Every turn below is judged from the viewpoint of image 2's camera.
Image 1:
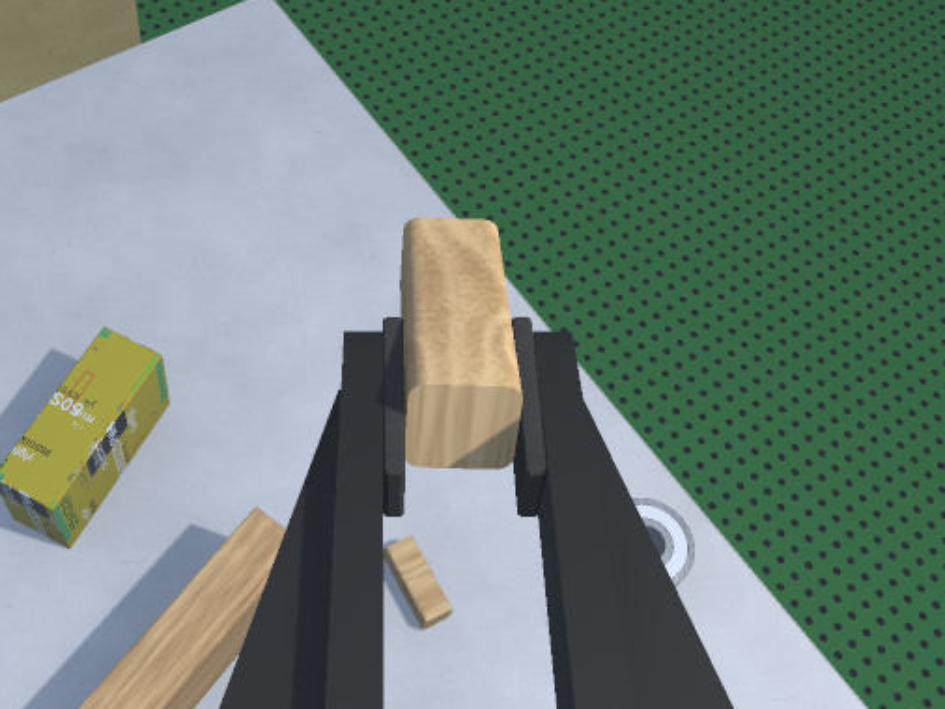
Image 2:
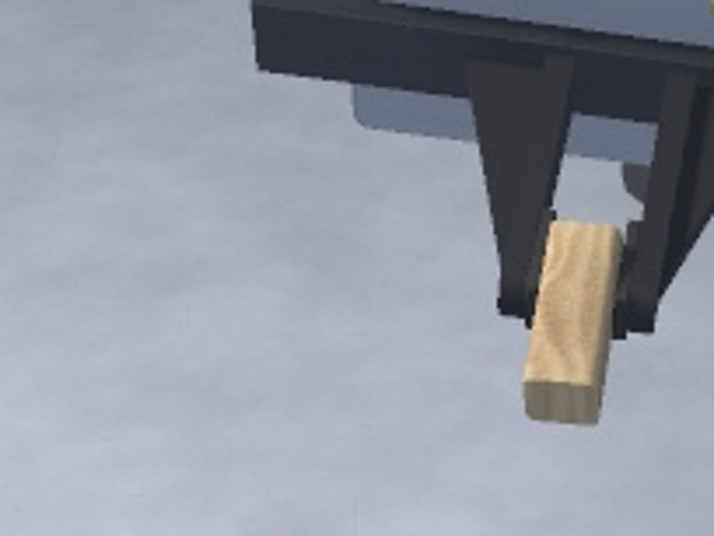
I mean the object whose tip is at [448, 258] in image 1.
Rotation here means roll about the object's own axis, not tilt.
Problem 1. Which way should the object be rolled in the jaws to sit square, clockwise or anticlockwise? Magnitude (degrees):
Clockwise, 2°

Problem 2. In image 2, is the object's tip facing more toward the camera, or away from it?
Toward
